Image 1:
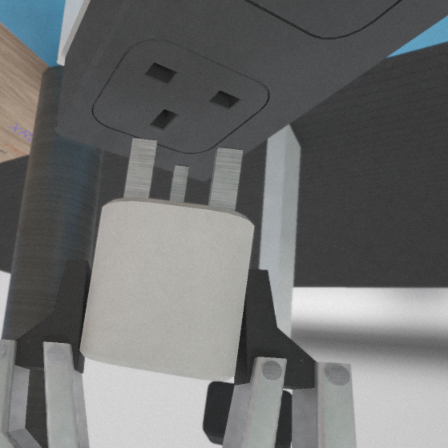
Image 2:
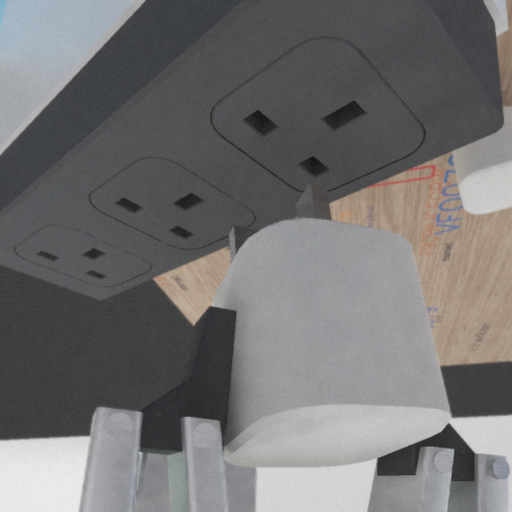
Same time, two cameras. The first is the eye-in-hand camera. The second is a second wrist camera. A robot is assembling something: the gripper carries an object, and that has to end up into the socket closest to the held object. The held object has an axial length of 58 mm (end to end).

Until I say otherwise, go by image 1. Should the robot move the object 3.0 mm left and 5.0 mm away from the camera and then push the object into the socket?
Not yet. Tilt the object's tail end 5 degrees right and 9 degrees towards the camera, pivoting on its tip. Roll it 27 degrees clockwise, as seen from its tail end. Then make that move, and push it straight in.
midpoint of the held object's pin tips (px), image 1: (183, 159)
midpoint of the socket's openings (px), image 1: (176, 107)
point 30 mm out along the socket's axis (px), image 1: (171, 195)
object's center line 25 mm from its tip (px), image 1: (170, 245)
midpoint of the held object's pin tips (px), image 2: (297, 213)
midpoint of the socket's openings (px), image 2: (318, 130)
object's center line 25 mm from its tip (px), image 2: (309, 302)
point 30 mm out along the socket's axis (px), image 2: (315, 238)
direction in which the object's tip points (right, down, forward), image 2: [-0.07, -0.92, 0.39]
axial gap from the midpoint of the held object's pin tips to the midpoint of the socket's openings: 21.2 mm
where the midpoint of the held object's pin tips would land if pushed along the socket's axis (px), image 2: (300, 140)
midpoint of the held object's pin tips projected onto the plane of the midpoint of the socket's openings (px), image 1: (186, 95)
